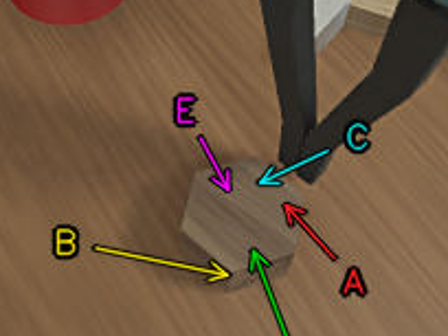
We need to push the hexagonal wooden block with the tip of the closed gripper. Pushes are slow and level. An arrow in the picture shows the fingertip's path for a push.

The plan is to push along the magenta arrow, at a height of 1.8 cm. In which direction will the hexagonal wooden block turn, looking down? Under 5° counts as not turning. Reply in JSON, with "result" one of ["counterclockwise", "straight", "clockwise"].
{"result": "straight"}
